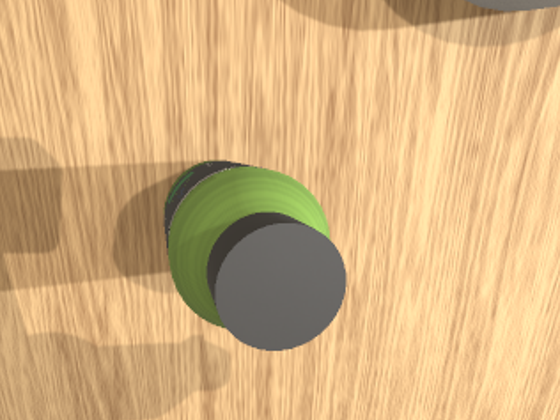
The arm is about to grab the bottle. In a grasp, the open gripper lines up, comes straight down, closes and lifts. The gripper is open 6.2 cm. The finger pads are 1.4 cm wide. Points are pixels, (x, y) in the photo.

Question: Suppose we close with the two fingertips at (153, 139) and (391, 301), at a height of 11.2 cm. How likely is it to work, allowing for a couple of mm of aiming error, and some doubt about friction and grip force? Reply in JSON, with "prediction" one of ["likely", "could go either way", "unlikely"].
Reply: {"prediction": "could go either way"}
